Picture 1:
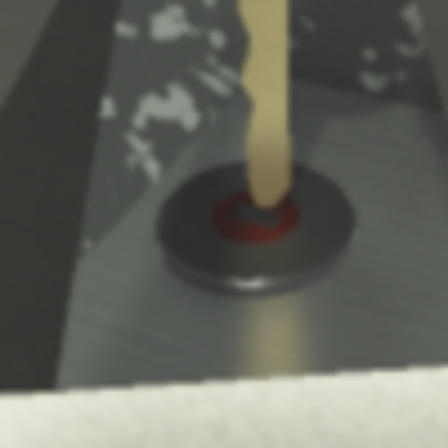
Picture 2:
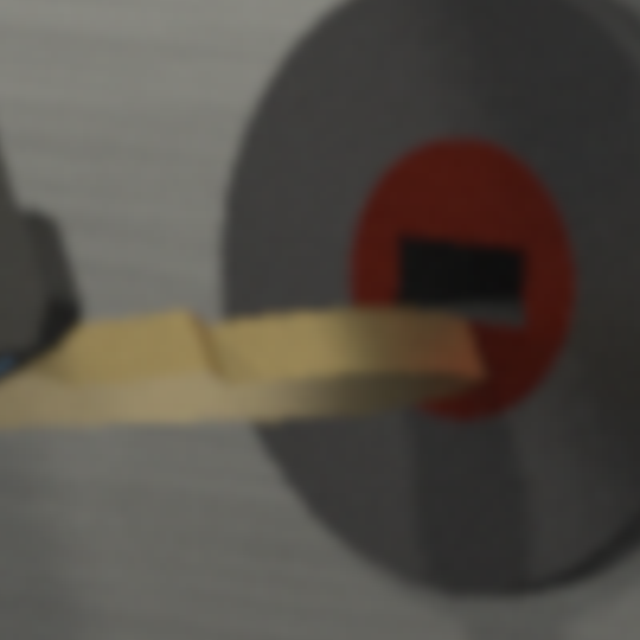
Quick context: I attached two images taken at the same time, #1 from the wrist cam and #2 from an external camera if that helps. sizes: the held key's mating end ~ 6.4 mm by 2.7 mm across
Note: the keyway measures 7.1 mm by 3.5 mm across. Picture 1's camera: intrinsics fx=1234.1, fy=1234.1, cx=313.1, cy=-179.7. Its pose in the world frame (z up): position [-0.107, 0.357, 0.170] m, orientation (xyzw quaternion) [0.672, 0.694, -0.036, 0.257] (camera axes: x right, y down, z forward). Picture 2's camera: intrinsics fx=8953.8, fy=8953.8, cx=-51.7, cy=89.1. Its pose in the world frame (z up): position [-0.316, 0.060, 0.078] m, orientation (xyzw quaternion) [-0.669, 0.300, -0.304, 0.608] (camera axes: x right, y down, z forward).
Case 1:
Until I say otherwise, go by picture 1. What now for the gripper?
Tilt the held key's back end 2.5 deg further from the camera, pivoting on its tip. Roll it 27.1 deg clockwise, as seen from its back end. Shift the held key 1.4 mm to the left and 3.1 mm nearer to the camera. Then slide it straight in.
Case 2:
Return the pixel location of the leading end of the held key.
[264, 200]
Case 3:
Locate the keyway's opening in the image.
[255, 215]
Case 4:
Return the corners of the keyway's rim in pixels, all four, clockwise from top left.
[238, 202], [284, 214], [273, 229], [226, 216]
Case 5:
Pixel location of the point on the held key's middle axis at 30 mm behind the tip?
[263, 13]
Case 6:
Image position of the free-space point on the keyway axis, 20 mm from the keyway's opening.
[251, 88]
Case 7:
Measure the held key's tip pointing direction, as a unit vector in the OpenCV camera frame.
[-0.01, 0.93, 0.36]
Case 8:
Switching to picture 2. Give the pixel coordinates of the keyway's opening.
[461, 278]
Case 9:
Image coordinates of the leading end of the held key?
[458, 357]
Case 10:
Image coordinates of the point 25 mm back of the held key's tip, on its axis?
[72, 368]
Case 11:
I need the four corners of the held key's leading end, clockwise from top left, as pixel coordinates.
[433, 335], [464, 319], [483, 378], [451, 394]
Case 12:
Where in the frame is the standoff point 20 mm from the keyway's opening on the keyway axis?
[168, 301]
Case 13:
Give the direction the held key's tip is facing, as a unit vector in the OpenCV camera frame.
[0.68, 0.00, 0.74]
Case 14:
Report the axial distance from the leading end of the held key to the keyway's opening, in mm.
0.2 mm
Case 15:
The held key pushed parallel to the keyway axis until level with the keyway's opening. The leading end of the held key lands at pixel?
[461, 356]
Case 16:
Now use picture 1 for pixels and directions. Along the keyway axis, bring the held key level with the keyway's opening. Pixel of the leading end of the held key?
[265, 201]
